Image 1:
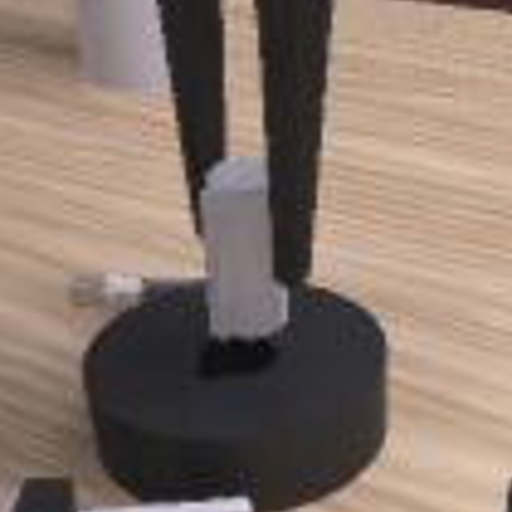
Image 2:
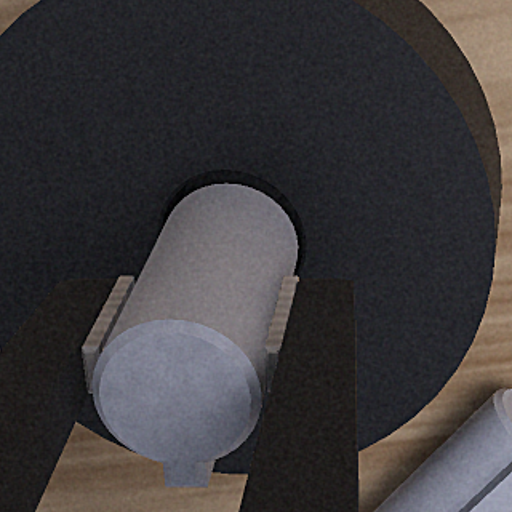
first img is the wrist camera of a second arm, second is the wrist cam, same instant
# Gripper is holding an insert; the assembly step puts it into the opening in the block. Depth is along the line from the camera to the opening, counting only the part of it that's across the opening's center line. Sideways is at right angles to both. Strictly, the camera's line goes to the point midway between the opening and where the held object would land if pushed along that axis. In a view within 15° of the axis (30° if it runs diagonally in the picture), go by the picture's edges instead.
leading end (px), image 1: (252, 320)
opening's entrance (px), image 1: (238, 353)
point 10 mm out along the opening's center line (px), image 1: (234, 318)
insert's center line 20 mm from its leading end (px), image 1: (248, 247)
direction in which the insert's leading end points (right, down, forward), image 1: [0.01, 0.74, 0.67]
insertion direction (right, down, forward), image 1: [0.05, 0.79, 0.61]
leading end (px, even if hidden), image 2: (232, 243)
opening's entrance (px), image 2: (231, 241)
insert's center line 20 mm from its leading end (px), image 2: (205, 314)
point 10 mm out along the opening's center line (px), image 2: (213, 270)
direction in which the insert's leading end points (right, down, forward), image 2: [0.00, -0.43, 0.90]
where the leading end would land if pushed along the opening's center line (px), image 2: (247, 218)
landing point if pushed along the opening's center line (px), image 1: (254, 351)
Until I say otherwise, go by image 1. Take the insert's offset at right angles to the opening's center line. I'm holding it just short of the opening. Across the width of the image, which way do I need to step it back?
To the left.
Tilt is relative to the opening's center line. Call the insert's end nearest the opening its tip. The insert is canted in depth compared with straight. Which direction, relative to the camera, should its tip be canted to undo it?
Toward the camera
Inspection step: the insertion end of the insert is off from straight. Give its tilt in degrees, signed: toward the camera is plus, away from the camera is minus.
-5°
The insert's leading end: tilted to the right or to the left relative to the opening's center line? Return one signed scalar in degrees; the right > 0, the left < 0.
-2
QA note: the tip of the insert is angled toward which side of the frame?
Left
